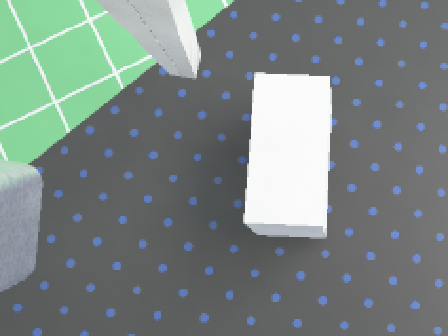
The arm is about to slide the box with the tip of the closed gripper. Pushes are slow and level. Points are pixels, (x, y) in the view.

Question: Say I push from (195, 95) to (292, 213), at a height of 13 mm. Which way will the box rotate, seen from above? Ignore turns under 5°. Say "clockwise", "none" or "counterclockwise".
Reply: counterclockwise
